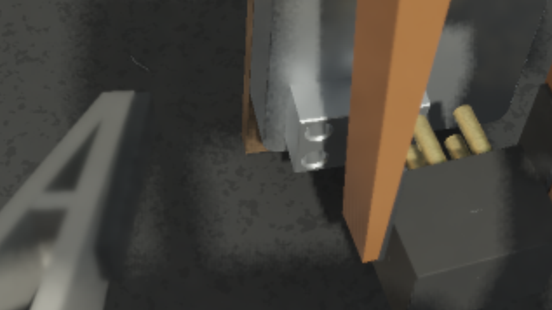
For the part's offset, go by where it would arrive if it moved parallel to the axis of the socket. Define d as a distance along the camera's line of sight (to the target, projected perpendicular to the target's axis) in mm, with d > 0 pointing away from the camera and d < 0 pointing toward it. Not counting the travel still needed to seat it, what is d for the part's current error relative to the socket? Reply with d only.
-11.2
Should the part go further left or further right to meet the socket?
left
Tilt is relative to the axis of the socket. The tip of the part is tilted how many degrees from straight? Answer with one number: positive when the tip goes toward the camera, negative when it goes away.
+2°
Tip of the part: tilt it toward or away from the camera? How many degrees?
Away, 2°
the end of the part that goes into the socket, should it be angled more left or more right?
right
